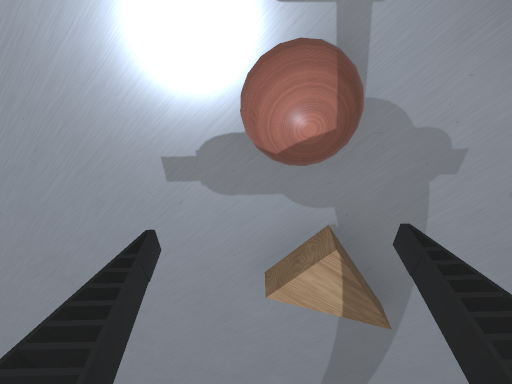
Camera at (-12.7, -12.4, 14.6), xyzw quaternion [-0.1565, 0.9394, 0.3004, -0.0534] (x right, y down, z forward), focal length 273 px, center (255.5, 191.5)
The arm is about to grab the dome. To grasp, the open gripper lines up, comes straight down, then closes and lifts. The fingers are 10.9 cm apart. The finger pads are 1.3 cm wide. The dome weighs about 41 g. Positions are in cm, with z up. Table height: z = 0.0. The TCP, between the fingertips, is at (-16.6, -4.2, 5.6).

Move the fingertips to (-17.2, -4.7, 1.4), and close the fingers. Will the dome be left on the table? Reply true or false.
true

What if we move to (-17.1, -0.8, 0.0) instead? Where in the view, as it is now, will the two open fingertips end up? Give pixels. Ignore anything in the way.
(182, 216) and (338, 212)

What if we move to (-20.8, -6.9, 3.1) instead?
(263, 188) and (477, 183)

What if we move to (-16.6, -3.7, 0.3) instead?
(181, 184) and (355, 179)

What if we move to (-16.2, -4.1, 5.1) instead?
(151, 232) and (380, 226)

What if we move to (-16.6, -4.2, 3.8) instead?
(167, 214) and (380, 209)

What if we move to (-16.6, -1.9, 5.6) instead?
(152, 270) and (368, 265)
